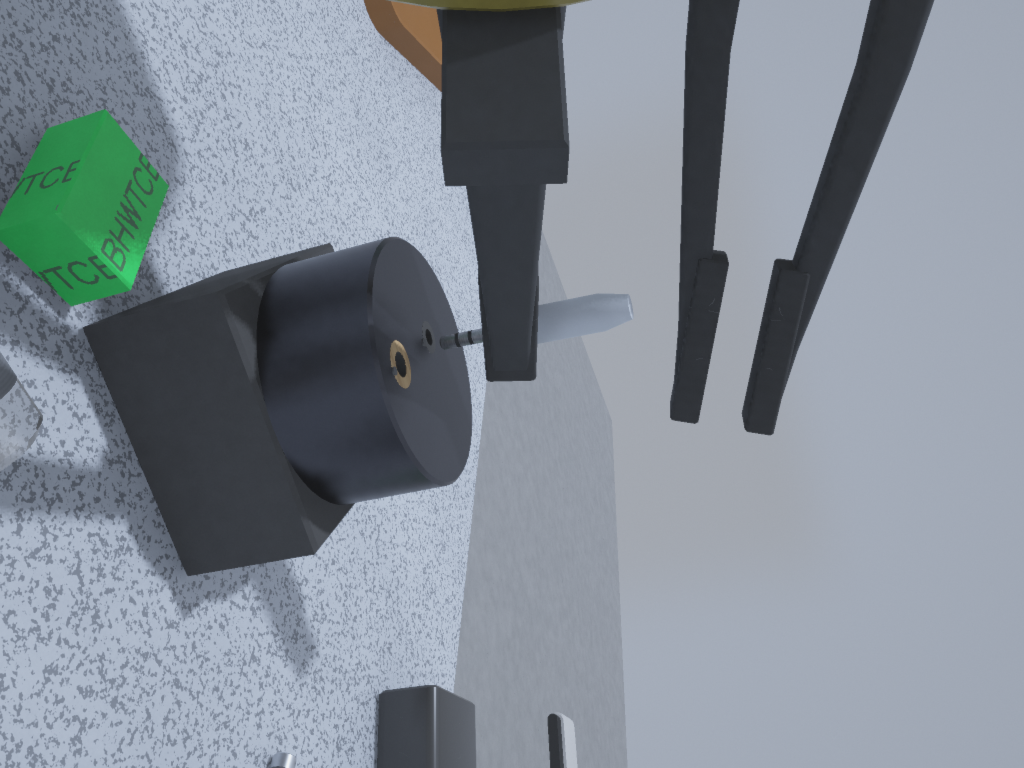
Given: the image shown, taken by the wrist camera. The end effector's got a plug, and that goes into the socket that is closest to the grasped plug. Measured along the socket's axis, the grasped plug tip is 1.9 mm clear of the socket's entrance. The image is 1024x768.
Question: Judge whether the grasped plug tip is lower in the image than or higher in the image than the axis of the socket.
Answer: Lower
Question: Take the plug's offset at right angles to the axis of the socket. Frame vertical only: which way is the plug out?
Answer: Toward the bottom
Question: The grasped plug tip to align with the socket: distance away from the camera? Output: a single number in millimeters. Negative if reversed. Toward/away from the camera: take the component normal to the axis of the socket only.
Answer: -2.7
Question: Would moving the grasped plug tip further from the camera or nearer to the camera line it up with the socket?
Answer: Nearer
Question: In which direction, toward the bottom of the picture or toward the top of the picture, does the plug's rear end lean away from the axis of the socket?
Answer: Down
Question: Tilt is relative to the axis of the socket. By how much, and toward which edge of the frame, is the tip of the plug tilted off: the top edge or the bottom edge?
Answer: 1.9° toward the top edge
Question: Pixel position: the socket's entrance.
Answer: [428, 337]
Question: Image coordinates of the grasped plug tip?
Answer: [441, 343]
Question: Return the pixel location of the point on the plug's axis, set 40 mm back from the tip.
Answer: [597, 313]
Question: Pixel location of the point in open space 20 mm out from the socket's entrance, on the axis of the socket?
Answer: [505, 319]
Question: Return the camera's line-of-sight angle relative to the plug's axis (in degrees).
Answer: 69.1°
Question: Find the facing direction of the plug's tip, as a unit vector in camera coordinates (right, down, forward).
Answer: [-0.94, 0.16, 0.28]
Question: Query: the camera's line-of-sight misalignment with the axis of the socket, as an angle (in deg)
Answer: 70.6°
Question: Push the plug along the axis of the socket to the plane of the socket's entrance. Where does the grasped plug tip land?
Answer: [434, 344]
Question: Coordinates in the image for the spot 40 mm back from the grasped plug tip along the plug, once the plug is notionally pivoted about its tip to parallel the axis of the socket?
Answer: [596, 307]
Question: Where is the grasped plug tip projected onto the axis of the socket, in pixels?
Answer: [435, 335]
